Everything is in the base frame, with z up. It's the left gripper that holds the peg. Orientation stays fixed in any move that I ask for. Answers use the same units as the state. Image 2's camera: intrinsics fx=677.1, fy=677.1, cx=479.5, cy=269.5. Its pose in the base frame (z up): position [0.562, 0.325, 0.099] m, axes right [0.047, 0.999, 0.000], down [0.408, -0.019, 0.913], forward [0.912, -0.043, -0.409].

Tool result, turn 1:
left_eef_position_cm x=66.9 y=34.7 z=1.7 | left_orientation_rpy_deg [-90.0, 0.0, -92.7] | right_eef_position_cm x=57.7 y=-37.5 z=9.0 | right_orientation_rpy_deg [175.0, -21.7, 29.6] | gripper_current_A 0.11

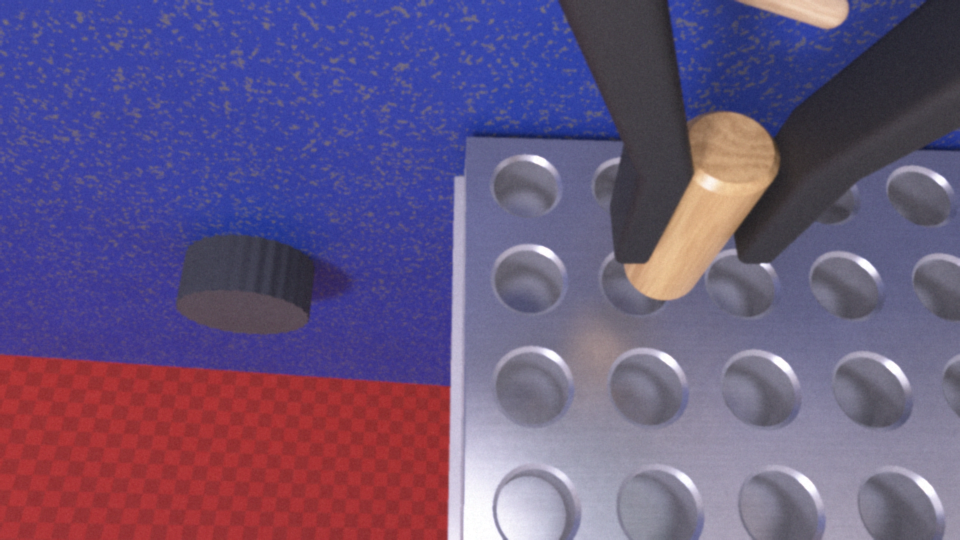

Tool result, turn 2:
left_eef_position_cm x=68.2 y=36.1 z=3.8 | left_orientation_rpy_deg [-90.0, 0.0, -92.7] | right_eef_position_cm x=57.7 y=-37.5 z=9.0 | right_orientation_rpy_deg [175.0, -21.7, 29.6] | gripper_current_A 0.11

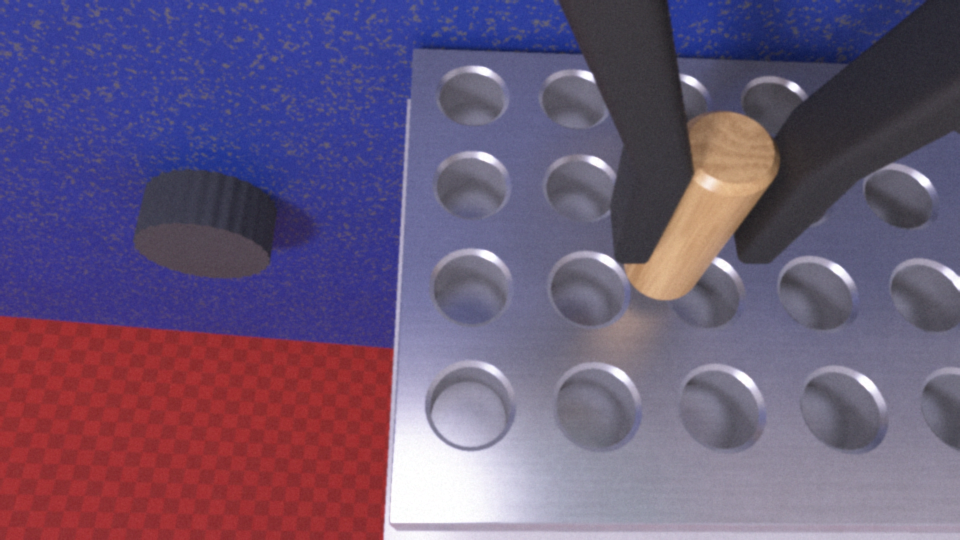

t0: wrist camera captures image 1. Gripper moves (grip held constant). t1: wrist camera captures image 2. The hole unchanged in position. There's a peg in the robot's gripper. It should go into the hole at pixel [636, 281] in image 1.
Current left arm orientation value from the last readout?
[-90.0, 0.0, -92.7]
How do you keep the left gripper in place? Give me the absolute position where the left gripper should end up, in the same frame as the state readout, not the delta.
x=68.2 y=36.1 z=3.8
